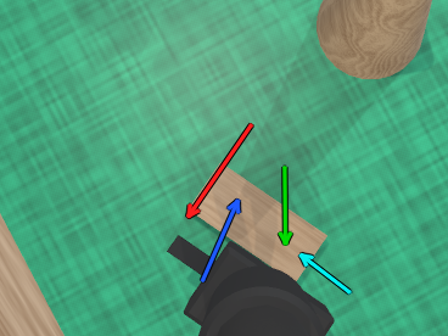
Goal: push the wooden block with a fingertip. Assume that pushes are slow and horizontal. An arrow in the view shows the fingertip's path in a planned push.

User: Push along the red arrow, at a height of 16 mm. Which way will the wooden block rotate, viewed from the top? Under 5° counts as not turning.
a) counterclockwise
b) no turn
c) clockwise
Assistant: a

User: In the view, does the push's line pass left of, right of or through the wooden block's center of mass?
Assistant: Left of it

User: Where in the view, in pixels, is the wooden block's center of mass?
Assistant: [257, 221]

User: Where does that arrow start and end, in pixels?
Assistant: From [251, 125] to [188, 216]
